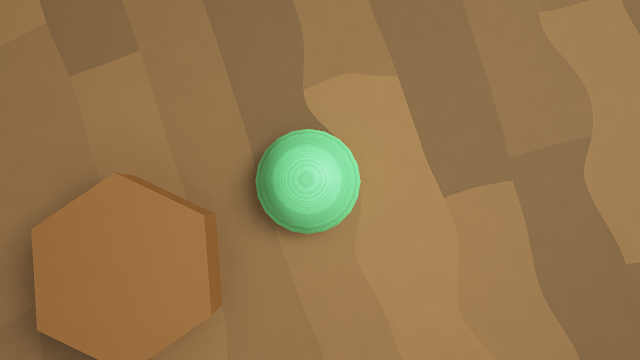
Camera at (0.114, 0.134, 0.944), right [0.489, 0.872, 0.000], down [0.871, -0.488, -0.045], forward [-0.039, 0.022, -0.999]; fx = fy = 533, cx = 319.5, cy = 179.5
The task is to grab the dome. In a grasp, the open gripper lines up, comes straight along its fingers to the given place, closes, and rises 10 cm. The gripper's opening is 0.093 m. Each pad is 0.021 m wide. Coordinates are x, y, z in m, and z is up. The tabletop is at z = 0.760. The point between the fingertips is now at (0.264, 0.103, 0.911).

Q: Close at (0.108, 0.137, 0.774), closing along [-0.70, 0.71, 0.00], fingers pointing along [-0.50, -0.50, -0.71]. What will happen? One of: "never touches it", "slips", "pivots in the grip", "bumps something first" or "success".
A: slips
